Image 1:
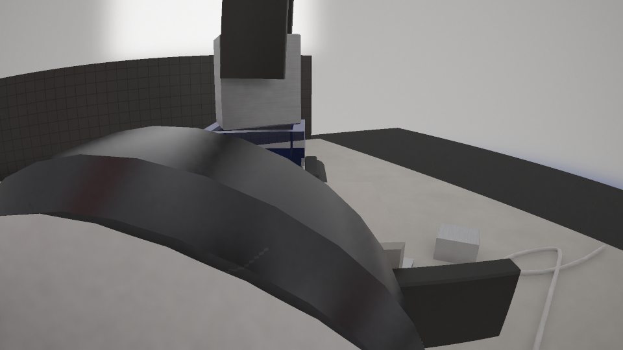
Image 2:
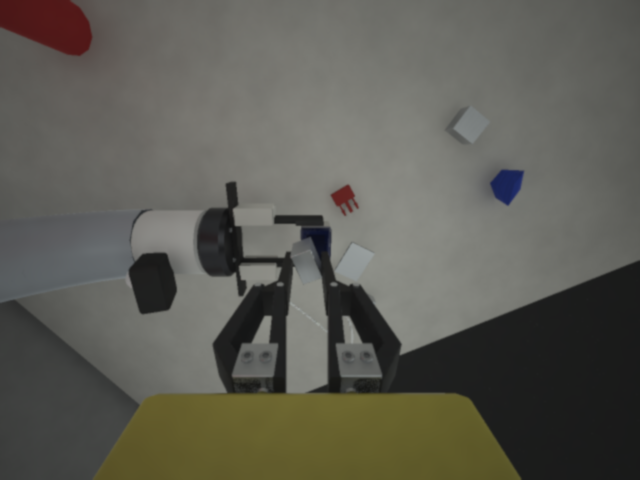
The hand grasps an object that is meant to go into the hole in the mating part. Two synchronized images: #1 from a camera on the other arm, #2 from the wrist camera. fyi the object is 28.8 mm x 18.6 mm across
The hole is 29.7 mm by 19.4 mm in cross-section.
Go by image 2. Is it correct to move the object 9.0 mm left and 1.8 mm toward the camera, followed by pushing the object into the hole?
No. That move goes the wrong way. Roll the object 22 degrees clockwise, as seen from its back end. Move the object 9.0 mm right and 1.8 mm toward the camera. Then push it straight in.
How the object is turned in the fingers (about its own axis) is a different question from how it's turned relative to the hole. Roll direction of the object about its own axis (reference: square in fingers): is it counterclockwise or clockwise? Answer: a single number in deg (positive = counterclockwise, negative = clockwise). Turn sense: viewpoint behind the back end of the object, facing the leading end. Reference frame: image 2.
22
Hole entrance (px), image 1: (254,125)
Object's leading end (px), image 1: (256,123)
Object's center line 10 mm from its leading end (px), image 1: (256,97)
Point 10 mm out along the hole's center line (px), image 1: (253,101)
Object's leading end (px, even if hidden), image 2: (307,252)
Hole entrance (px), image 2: (315,249)
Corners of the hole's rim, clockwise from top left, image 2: (306,235), (326,235), (325,263), (306,263)
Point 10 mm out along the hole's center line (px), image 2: (316,253)
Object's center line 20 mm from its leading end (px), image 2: (306,261)
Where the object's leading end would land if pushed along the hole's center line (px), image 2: (307,251)
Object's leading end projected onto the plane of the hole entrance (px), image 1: (257,129)
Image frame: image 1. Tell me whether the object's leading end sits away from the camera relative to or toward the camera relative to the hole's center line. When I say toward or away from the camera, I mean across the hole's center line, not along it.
Toward
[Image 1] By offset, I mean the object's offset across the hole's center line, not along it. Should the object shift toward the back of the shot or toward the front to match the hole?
Toward the back
